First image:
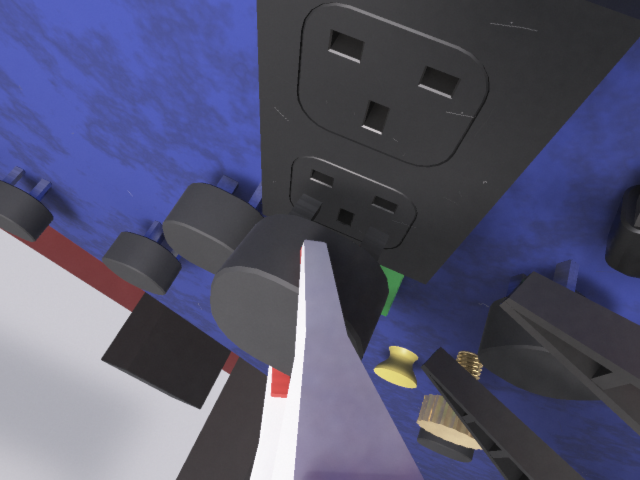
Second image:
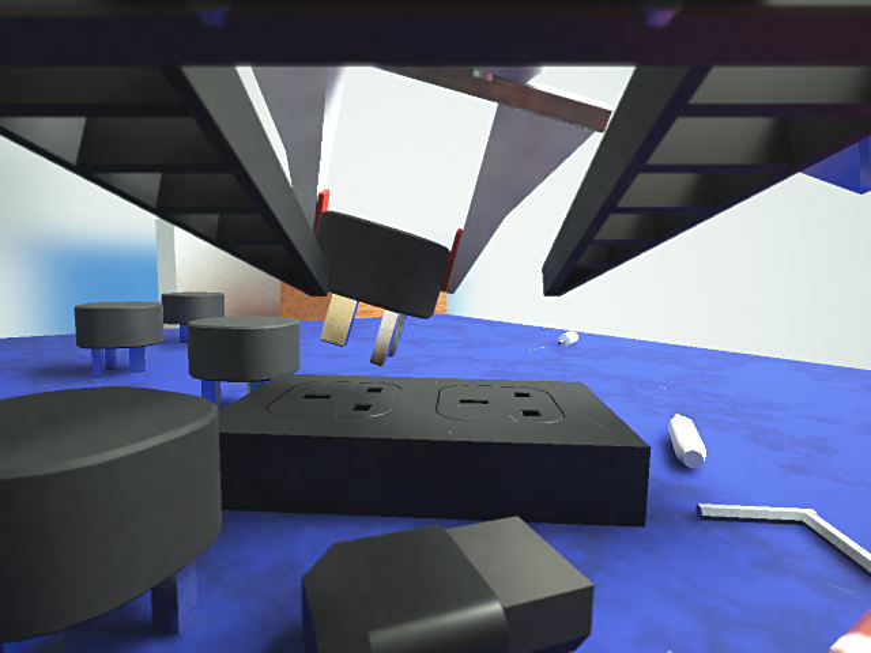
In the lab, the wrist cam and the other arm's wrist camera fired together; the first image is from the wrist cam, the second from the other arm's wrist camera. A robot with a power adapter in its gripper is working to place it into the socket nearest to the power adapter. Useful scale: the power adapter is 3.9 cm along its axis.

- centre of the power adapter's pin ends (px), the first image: (336, 238)
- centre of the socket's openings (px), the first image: (348, 206)
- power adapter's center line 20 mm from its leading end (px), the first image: (310, 282)
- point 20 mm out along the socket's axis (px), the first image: (325, 254)
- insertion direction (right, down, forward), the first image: [0.40, -0.81, 0.43]
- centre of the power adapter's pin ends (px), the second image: (355, 350)
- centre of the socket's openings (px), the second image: (339, 397)
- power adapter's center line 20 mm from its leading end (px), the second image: (372, 290)
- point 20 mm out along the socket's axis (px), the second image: (338, 336)
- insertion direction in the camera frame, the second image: [-0.02, 0.99, 0.12]
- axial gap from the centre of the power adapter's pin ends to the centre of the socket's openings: 1.6 cm
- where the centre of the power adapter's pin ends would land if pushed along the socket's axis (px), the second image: (355, 398)
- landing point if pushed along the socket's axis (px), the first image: (354, 199)
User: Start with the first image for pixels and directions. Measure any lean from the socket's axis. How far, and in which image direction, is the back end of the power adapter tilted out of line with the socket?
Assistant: 4° to the left
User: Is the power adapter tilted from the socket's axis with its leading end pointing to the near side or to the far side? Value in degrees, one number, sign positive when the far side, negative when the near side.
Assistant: 15
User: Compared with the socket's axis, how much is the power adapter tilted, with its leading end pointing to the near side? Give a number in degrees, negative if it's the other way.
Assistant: -15
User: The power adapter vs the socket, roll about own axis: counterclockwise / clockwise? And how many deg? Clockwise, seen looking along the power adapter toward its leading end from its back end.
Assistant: clockwise, 1°
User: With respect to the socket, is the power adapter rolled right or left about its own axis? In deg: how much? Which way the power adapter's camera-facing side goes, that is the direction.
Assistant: right, 1°
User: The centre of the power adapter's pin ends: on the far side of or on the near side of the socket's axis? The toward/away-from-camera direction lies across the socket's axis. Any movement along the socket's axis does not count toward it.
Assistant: near side
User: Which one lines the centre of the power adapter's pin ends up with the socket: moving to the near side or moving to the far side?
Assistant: far side
